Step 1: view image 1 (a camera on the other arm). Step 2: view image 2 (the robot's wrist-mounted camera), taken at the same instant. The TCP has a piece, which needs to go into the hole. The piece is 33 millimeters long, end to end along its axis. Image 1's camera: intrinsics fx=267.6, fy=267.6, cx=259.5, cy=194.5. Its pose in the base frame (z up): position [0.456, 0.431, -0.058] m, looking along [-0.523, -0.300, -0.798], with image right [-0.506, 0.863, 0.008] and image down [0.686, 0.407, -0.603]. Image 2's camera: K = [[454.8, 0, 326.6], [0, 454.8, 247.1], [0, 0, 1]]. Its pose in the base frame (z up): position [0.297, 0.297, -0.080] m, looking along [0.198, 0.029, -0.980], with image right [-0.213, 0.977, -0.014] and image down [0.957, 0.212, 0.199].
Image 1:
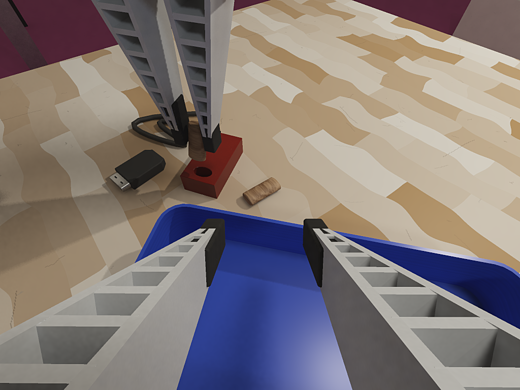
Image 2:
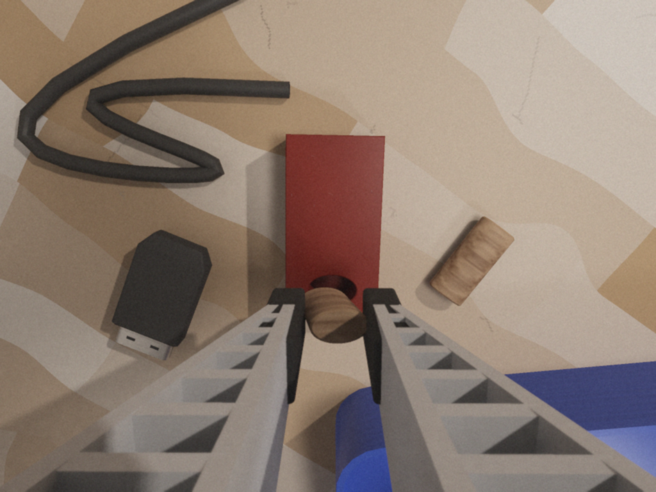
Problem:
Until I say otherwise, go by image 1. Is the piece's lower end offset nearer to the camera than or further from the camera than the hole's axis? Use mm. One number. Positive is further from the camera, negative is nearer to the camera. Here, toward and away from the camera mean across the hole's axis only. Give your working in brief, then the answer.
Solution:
Image 1: tip at (197, 157), hole at (202, 171)
Image 2: tip at (323, 301), hole at (332, 290)
Let g be the gap along the axis, d the offset away from image 1's camera, and s the offset to the right in image 1
s ≈ -1.7 mm
In image 1 it looks 12.6 mm out along the axis: 0.69 g + 0.73 d = 12.6
In image 2 it looks 3.5 mm out along the axis: 0.29 g - 0.77 d - 0.56 s = 3.5
Solving: g = 15.6 mm, d = 2.6 mm
Final answer: +2.6

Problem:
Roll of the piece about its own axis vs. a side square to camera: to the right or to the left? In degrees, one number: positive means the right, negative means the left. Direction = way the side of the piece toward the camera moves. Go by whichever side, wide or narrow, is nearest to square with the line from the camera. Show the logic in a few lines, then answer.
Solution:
Across its tip, its midline runs from (189, 154) to (204, 160)
Square to the camera, that would run from (188, 157) to (205, 157)
So it's rolled about 25° to the left
Final answer: -25

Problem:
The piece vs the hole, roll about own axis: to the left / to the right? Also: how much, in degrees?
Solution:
right, 1°
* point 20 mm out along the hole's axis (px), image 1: (198, 155)
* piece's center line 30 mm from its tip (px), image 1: (197, 128)
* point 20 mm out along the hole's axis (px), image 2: (332, 309)
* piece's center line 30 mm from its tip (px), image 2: (338, 323)
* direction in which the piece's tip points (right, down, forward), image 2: [-0.14, -0.08, 0.99]
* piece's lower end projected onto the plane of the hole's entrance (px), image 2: (324, 287)
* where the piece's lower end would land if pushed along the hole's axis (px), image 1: (200, 170)

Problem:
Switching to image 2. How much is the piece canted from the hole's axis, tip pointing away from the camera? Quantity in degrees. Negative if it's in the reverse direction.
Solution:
+7

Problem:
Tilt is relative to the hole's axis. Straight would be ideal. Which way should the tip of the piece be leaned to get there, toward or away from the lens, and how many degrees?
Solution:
Toward the lens, 7°

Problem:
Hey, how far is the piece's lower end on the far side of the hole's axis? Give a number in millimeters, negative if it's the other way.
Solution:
-1.0

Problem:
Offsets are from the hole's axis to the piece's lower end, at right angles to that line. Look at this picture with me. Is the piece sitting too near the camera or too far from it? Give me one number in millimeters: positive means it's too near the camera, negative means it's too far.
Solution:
+1.0 mm
